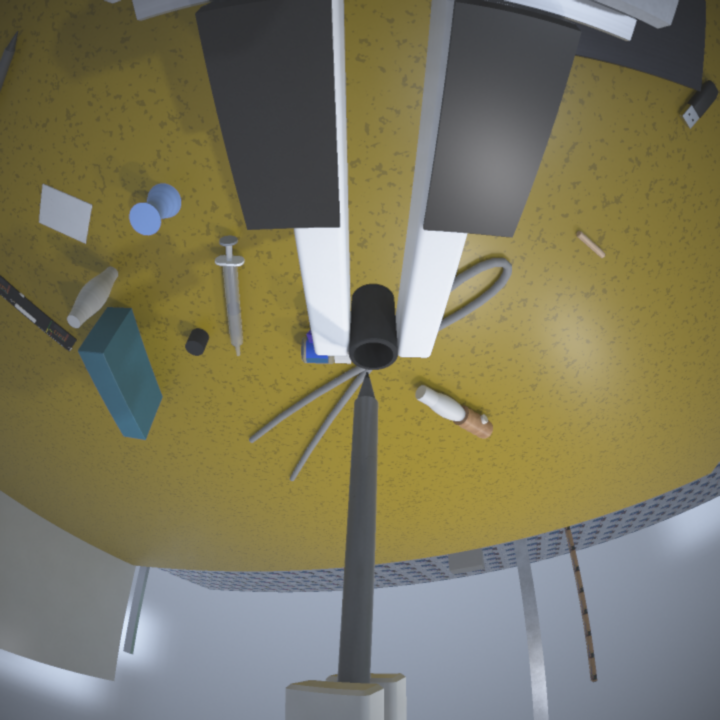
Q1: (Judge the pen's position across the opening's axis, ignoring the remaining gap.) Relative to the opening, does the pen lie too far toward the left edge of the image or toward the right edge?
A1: It lies too far toward the left edge.
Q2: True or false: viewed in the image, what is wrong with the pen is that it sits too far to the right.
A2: False
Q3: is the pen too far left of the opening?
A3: yes
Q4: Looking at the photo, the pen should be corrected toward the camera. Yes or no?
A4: Yes
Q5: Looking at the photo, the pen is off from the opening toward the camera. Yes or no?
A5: No
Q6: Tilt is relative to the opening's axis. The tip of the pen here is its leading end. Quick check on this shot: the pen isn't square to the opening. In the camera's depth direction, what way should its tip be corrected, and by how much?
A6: Toward the camera, 2°
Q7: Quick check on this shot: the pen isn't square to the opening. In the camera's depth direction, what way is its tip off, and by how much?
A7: Away from the camera, 2°
